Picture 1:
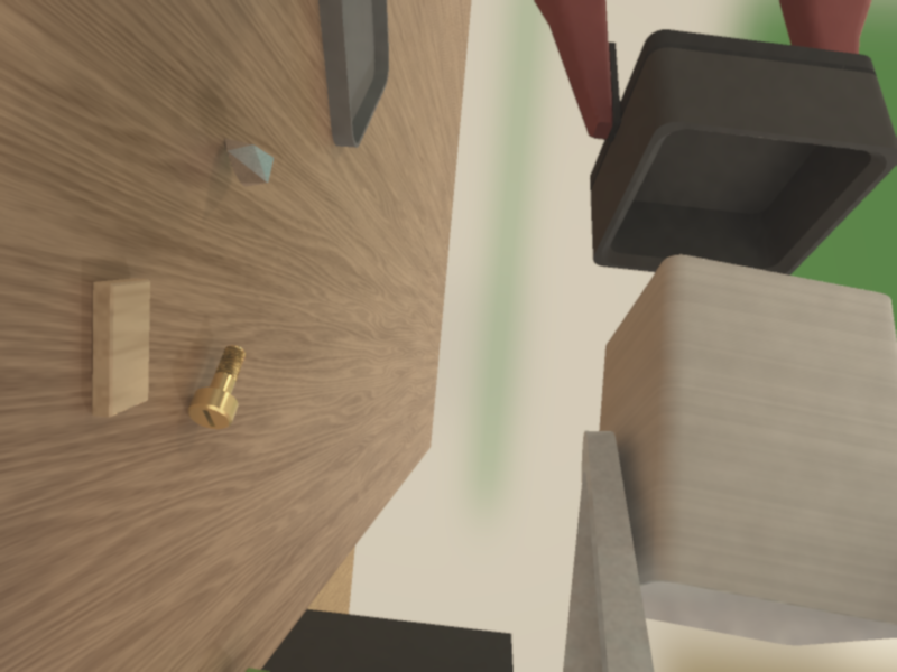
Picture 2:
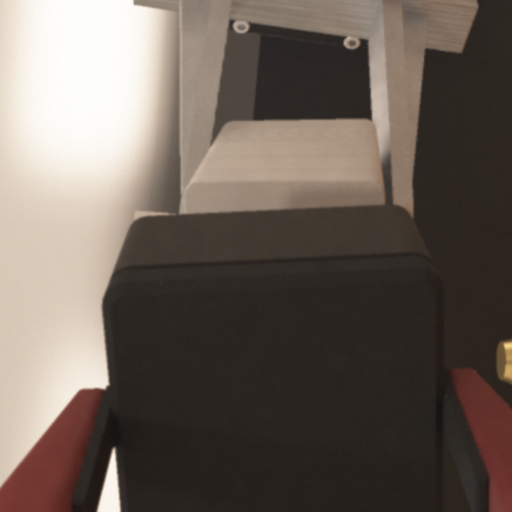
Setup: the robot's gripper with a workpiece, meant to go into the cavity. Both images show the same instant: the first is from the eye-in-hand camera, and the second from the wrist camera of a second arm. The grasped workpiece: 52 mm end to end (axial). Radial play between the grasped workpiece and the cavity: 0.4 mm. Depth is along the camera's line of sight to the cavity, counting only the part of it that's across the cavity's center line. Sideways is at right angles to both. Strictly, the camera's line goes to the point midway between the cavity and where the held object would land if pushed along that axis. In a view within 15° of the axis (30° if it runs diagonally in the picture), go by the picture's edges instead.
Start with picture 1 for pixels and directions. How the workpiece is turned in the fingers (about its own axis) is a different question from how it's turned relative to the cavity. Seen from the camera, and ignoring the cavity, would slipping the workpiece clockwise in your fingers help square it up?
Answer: No
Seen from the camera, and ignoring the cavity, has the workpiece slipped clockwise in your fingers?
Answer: Yes
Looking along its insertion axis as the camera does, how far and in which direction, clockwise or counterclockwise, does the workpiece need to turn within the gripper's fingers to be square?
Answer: It needs to turn 10° counterclockwise in the fingers.
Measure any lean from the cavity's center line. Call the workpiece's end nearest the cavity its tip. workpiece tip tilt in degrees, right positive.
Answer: 6
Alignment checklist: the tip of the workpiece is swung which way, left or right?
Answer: right
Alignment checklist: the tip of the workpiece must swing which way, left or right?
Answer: left
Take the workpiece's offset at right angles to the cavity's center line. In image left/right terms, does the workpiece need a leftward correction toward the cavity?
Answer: No
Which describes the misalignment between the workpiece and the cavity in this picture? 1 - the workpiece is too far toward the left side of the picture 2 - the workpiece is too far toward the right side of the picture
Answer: 1
